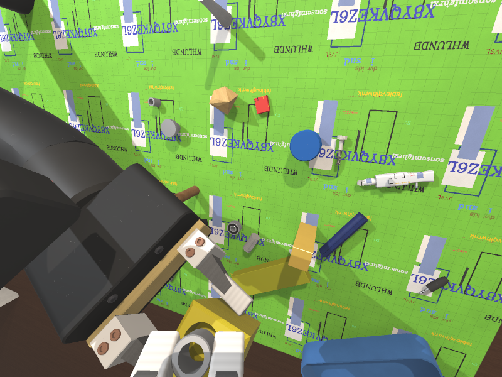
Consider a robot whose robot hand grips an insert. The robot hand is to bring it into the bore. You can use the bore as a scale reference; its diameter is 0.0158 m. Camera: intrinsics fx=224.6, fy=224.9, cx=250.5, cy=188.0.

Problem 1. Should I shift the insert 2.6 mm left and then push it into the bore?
Not yet. Tilt the insert's back end 7.6° left, pivoting on its leading end. Then make that move, and slide it straight in.
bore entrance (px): [200, 343]
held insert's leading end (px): [199, 348]
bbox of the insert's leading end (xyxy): [183, 328, 216, 368]
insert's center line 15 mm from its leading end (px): [191, 357]
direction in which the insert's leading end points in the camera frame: [-0.01, 0.43, 0.90]
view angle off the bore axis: 19.9°
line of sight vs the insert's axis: 14.1°
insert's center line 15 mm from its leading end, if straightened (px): [185, 357]
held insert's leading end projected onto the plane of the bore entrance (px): [206, 343]
